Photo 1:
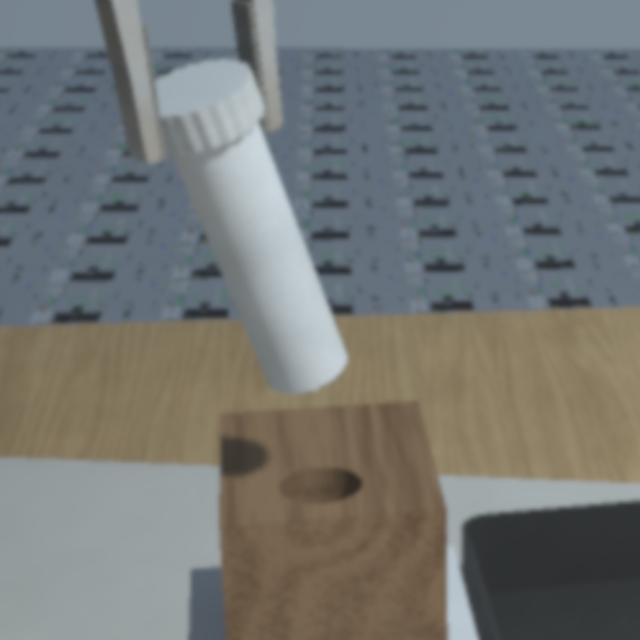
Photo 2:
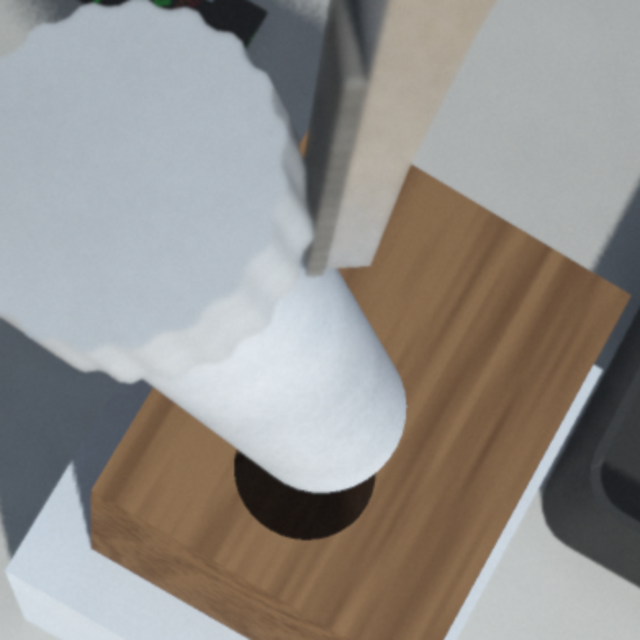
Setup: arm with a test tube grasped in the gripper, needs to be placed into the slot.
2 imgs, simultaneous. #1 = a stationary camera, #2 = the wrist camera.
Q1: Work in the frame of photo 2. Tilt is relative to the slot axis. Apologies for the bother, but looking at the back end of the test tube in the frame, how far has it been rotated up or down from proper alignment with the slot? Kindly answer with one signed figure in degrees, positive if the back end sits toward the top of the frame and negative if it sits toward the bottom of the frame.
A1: -2°
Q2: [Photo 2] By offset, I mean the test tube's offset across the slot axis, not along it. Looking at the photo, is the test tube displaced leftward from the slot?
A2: Yes
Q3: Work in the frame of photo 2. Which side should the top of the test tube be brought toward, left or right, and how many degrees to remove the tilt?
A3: Right, 20°
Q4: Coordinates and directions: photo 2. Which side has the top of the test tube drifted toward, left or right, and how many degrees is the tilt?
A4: Left, 20°
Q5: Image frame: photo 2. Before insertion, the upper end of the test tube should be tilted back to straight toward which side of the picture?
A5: Right
